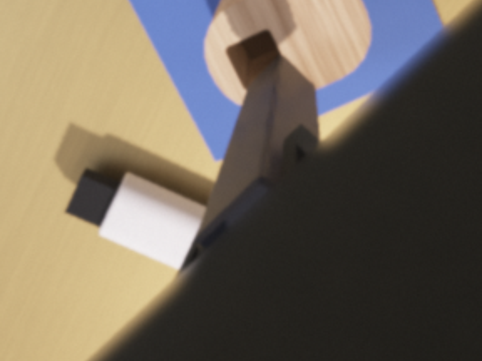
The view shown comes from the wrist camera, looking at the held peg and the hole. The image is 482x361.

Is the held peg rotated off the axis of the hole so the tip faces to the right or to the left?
Right

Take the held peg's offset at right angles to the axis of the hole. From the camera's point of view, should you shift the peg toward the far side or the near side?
The near side

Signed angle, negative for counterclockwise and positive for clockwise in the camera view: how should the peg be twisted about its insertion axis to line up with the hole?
20°

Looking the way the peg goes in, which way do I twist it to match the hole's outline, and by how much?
Clockwise, 20°

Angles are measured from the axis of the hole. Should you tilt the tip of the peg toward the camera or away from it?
toward

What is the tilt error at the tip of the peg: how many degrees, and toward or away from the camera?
5° away from the camera

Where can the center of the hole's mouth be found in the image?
(256, 60)

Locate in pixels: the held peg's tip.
(281, 87)

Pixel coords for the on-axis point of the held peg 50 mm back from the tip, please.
(273, 155)

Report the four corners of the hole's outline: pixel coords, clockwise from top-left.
(222, 48), (268, 27), (290, 71), (245, 92)

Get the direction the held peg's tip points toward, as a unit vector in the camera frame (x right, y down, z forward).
[0.04, -0.20, 0.98]

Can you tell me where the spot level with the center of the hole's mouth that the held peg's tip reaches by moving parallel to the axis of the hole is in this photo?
(281, 76)
